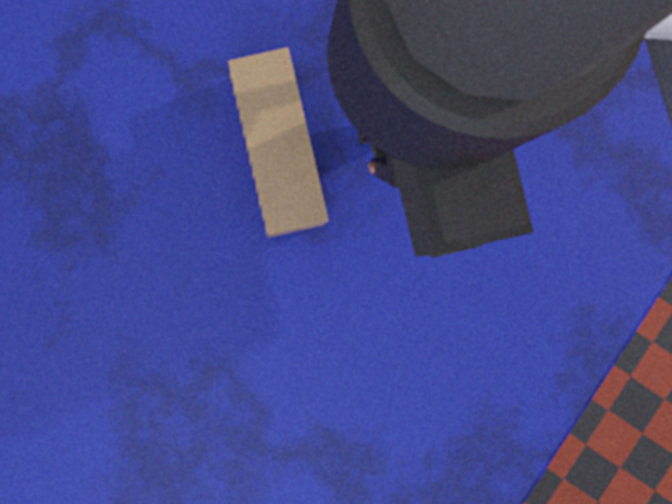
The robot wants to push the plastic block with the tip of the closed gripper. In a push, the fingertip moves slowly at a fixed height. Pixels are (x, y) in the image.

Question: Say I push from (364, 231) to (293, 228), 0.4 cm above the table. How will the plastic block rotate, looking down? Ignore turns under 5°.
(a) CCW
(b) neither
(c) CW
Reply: c

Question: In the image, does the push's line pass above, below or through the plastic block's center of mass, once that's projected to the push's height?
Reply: Below it

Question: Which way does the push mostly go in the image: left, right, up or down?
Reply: left
